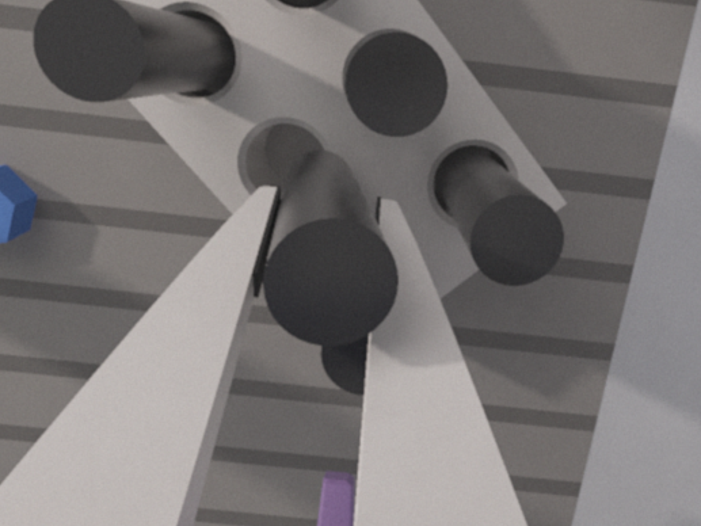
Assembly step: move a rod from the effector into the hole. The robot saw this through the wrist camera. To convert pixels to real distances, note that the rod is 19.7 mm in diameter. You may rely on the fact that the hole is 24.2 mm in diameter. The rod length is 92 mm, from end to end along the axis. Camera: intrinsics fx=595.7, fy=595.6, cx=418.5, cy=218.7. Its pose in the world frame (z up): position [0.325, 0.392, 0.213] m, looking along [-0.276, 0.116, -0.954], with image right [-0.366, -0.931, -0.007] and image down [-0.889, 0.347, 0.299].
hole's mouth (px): (285, 165)
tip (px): (320, 183)
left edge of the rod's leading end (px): (286, 184)
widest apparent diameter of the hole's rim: 84 px
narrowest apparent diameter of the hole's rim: 79 px
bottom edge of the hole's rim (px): (287, 204)
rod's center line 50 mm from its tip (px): (324, 220)
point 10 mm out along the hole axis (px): (280, 170)
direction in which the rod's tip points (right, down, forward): [-0.18, -0.22, 0.96]
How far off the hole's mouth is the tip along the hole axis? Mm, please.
Unclear when looking along the axis: probably 0 to 19 mm. A look from the side would settle it.
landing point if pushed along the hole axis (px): (321, 181)
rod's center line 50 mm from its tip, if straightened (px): (298, 227)
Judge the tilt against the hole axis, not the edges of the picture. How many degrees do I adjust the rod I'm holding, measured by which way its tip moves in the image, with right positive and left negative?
7°
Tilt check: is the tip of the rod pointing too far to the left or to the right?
left
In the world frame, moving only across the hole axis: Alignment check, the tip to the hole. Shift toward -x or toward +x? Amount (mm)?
+x, 8.6 mm
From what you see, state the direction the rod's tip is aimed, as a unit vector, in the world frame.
[-0.01, 0.20, -0.98]
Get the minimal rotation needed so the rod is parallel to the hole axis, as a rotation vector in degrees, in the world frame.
[-7, 1, 0]
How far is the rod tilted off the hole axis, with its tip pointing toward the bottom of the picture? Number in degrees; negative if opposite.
1
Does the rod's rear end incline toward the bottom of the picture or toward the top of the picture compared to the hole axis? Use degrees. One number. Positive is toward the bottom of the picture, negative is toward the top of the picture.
-1
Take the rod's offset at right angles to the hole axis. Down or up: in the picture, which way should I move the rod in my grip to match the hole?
up
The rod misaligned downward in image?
Yes
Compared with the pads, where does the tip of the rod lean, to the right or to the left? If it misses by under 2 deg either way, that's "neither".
left
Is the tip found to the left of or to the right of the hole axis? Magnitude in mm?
right, 10.3 mm
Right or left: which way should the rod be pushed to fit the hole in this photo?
It should be pushed to the left.
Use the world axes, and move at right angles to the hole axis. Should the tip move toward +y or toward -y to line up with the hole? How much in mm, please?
+y, 7.7 mm
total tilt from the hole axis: 7 deg
